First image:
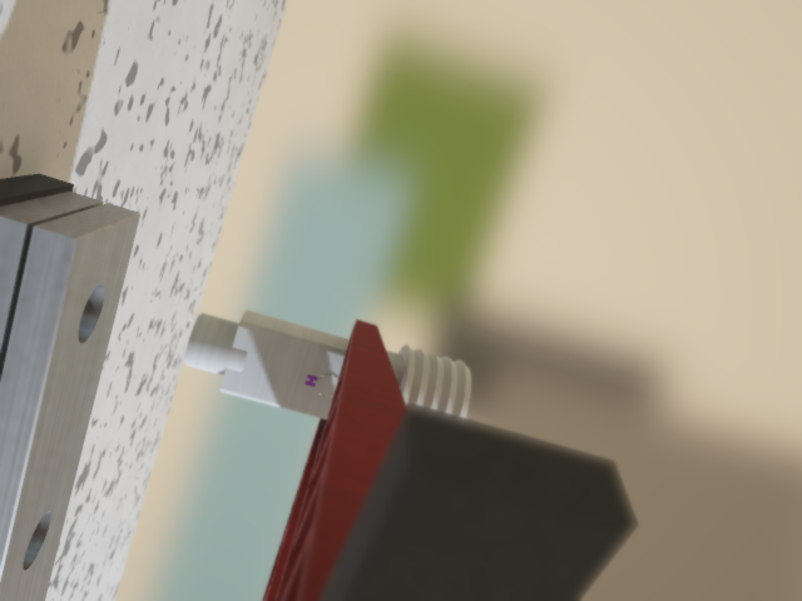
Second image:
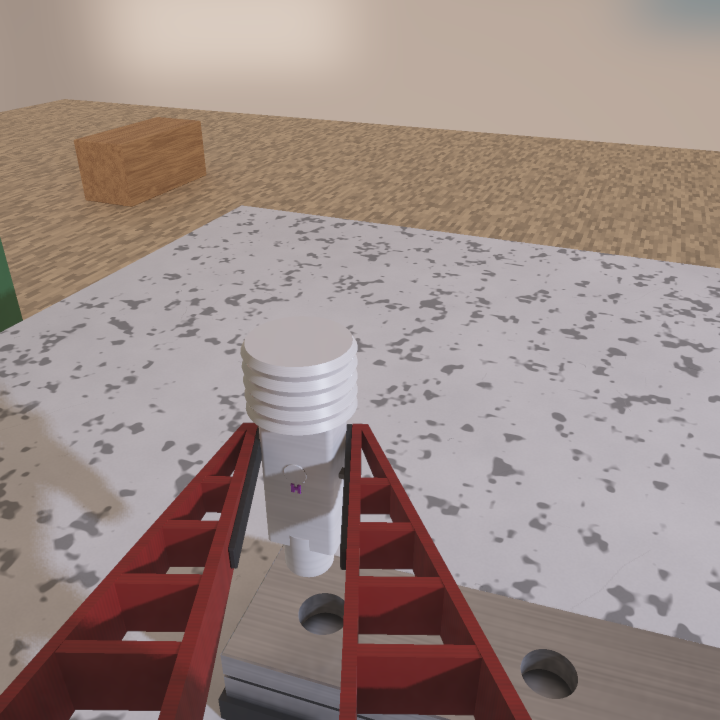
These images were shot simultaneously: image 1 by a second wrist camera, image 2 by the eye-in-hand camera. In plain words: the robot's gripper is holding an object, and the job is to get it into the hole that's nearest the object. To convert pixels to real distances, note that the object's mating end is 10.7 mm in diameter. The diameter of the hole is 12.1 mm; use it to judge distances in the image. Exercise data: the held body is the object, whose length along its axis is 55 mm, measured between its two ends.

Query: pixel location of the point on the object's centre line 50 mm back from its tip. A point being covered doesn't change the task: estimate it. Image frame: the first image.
(432, 405)

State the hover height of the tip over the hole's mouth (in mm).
19.9 mm

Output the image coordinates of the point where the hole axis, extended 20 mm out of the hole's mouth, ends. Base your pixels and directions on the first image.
(193, 342)

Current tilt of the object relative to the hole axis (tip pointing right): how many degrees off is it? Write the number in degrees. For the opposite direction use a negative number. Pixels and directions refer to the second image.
0

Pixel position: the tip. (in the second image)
(309, 559)

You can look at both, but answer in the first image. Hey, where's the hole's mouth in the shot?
(91, 313)

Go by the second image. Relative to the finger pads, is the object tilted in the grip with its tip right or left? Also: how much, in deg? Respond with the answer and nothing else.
0°

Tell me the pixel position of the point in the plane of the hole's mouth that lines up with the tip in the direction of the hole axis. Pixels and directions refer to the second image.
(312, 621)

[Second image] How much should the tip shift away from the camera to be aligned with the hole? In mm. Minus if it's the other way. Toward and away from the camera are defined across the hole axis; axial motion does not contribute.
2.0

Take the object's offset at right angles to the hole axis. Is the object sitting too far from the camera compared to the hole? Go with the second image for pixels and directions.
No

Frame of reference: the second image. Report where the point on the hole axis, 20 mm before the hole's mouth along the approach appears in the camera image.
(321, 551)

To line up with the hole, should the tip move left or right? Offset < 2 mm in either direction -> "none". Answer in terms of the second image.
Right

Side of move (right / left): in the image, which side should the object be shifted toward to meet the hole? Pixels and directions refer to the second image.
Right

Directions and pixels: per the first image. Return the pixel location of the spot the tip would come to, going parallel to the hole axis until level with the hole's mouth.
(88, 309)

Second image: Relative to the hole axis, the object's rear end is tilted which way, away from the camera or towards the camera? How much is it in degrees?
0°

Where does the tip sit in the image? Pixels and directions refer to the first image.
(192, 338)

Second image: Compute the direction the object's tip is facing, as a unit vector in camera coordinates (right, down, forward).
[0.00, 0.87, 0.49]

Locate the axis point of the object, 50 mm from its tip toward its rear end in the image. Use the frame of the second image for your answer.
(299, 362)

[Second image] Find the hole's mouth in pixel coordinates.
(323, 613)

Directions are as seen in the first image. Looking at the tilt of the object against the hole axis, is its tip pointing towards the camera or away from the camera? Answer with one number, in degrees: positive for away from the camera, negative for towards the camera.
0
